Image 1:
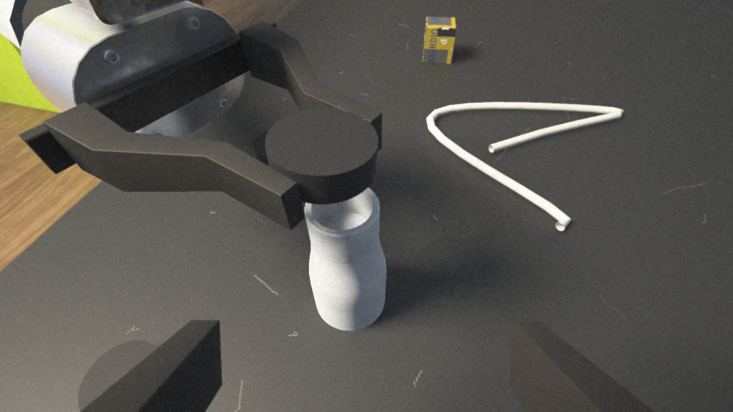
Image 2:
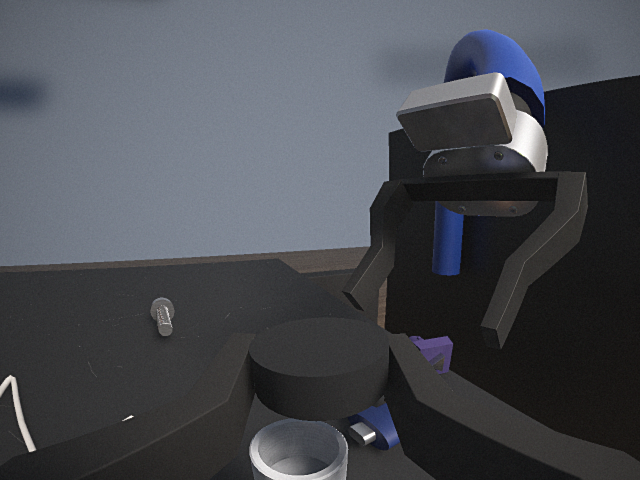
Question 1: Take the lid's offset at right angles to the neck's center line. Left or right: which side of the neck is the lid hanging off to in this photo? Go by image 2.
right
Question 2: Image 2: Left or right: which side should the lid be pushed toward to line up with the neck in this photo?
left
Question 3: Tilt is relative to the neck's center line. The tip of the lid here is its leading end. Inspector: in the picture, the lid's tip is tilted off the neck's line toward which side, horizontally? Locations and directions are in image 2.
Right
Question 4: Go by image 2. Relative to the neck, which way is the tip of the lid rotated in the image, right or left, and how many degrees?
Right, 3 degrees
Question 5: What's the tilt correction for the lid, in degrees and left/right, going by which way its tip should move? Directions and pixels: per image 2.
3° left
